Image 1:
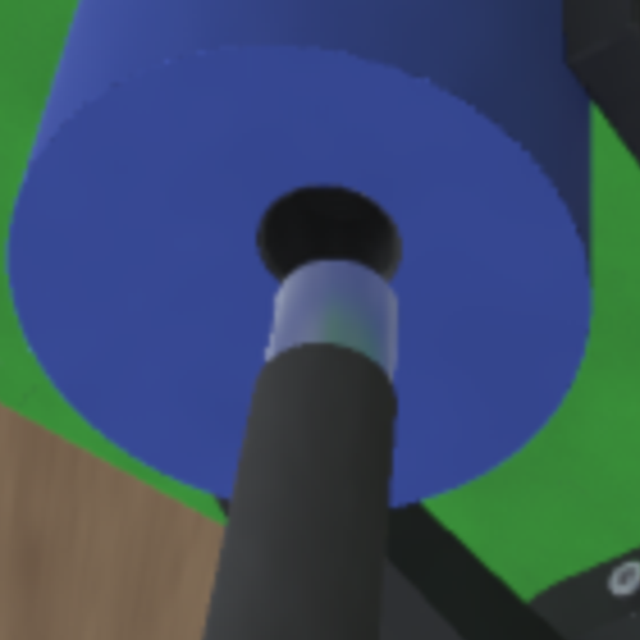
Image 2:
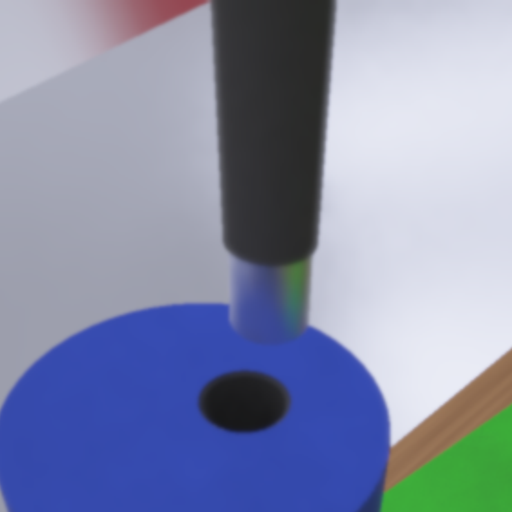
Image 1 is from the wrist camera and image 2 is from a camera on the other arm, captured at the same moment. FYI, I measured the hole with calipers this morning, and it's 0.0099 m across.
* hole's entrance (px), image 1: (329, 245)
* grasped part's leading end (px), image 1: (338, 307)
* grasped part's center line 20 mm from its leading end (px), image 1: (311, 497)
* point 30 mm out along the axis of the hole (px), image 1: (291, 522)
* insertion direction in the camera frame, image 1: [-0.01, -0.73, 0.68]
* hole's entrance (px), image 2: (244, 400)
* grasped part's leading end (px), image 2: (269, 321)
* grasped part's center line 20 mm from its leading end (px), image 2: (272, 147)
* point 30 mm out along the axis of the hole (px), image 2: (238, 162)
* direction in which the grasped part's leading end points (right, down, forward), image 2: [-0.09, 0.72, 0.69]
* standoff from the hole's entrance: 11 mm
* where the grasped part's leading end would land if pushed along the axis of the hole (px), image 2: (269, 394)
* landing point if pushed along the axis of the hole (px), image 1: (350, 216)
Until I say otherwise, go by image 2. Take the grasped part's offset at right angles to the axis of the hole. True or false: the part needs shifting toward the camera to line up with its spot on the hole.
True
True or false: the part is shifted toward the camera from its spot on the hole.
False
